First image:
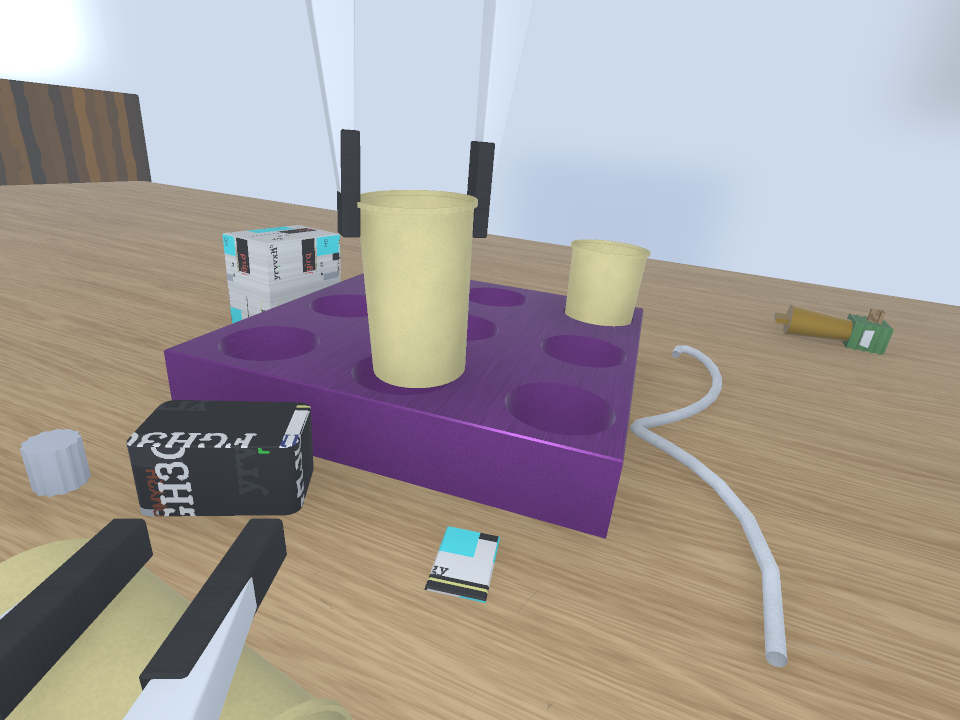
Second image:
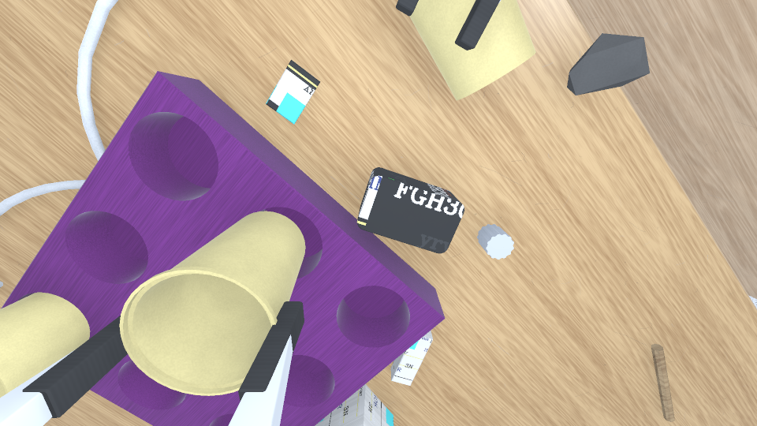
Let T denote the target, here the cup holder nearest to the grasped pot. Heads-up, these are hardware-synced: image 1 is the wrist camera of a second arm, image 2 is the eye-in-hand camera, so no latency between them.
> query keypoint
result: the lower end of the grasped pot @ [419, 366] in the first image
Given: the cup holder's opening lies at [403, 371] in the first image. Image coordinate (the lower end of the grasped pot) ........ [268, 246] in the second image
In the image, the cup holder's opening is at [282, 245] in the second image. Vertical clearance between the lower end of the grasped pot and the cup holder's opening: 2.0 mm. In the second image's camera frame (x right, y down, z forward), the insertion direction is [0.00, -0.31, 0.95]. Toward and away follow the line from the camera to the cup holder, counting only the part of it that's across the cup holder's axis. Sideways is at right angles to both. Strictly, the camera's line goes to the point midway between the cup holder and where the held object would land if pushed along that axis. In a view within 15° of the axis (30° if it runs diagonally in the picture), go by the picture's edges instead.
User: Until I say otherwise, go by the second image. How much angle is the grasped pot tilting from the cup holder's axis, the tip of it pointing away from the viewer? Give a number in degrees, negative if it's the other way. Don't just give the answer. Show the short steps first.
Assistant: Tip at [268, 246]
50 mm back along its center line: [232, 294]
If it were straight, that would be at [224, 296]
The difference has a component of 5.6 px toward the viewer
At about 2.03 px/mm, that's 5.6 / 2.03 = 2.8 mm
Its tail end leans asin(2.8 / 50) = 3° that way, so its tip points away from the viewer
Answer: 3
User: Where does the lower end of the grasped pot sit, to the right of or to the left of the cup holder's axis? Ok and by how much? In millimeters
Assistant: left, 5.9 mm
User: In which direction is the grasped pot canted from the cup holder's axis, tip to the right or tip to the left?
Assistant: left
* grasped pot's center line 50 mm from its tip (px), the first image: [417, 260]
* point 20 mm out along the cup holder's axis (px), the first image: [405, 331]
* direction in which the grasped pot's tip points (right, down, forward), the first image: [-0.03, 0.90, 0.43]
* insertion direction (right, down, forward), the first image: [-0.08, 0.92, 0.39]
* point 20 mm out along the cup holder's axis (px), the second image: [270, 261]
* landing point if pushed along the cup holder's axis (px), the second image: [269, 244]
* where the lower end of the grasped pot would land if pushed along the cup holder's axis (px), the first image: [419, 370]
